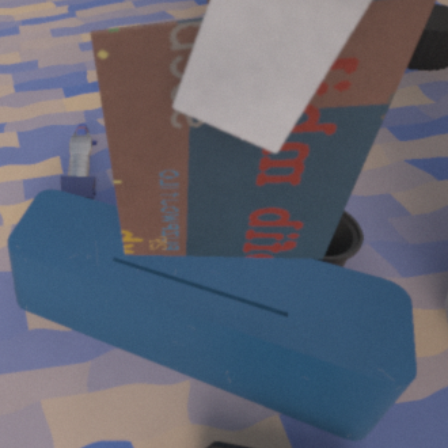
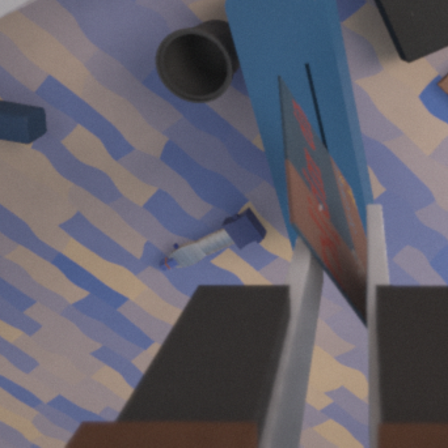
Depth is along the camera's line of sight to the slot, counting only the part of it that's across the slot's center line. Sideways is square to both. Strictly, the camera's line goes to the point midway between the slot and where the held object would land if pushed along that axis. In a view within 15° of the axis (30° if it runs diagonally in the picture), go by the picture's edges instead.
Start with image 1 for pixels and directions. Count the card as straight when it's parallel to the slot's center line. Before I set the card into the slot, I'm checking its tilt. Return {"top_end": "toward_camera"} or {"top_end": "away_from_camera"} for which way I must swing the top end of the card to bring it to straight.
{"top_end": "away_from_camera"}
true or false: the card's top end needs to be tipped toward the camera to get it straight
false
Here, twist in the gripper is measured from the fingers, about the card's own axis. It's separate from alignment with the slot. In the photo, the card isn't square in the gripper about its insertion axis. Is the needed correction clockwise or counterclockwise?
Clockwise
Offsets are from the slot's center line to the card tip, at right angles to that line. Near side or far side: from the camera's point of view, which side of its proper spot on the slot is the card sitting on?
Near side
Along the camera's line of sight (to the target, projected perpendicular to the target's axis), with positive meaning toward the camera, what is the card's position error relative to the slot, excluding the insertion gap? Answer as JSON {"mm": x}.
{"mm": 2}
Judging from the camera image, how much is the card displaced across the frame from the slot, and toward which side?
5 mm toward the right
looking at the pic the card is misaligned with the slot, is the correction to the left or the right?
to the left
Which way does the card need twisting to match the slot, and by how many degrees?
Clockwise, 17°
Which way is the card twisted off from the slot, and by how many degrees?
Counterclockwise, 17°
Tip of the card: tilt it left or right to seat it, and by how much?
Left by 3°
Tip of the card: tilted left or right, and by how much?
Right by 3°
